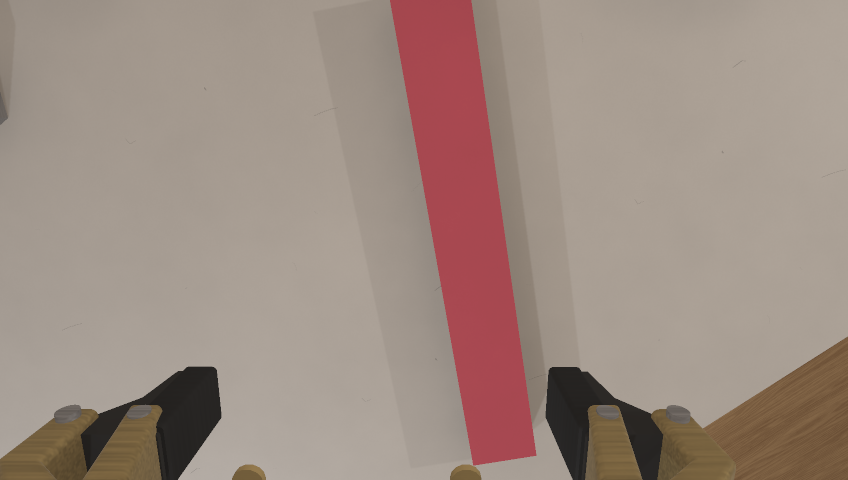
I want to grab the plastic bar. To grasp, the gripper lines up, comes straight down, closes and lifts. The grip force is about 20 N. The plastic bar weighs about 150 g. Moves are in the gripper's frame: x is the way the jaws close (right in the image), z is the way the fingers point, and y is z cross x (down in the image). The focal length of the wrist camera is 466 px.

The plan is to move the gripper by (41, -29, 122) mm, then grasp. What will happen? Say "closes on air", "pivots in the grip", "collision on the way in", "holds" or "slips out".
holds

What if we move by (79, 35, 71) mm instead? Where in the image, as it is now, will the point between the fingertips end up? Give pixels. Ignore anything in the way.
(580, 376)

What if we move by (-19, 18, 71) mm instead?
(353, 339)
